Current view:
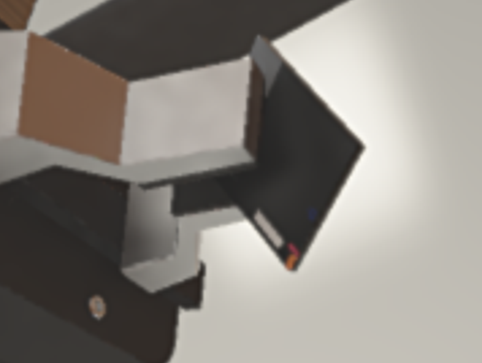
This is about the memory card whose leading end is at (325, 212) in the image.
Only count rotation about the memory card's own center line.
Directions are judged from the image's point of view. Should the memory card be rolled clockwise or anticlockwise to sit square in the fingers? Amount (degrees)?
25° clockwise
